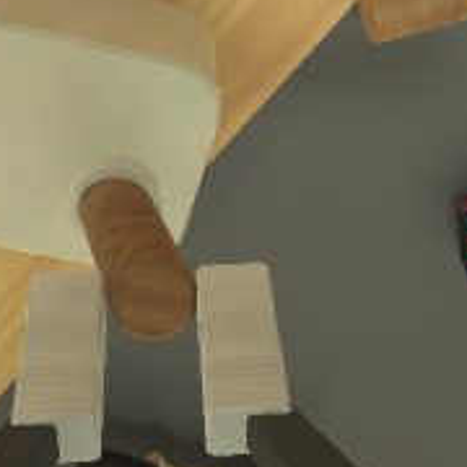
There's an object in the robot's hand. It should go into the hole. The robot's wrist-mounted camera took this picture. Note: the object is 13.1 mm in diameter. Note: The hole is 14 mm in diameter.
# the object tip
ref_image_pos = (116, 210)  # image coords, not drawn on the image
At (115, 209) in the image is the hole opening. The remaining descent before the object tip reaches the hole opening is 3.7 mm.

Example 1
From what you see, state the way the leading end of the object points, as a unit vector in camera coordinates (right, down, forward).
[-0.23, -0.37, 0.90]

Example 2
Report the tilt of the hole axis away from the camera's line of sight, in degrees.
34°

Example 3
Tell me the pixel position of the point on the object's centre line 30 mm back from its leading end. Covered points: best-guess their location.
(148, 284)

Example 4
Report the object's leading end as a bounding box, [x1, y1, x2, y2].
[87, 183, 145, 237]

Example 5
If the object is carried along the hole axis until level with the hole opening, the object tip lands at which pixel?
(116, 199)

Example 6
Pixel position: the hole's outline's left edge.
(76, 208)

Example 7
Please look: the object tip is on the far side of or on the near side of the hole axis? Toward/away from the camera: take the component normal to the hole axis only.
near side

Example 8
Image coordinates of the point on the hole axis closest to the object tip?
(115, 221)

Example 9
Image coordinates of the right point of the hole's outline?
(154, 211)

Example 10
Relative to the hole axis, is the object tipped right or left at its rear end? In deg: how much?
right, 10°

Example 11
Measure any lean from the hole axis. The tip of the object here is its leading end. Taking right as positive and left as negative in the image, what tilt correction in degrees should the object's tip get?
10°

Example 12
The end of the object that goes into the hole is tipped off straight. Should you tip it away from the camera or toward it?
toward

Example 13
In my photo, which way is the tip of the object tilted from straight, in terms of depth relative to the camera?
Away from the camera

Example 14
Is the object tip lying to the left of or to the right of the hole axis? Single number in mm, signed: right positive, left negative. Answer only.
0.2
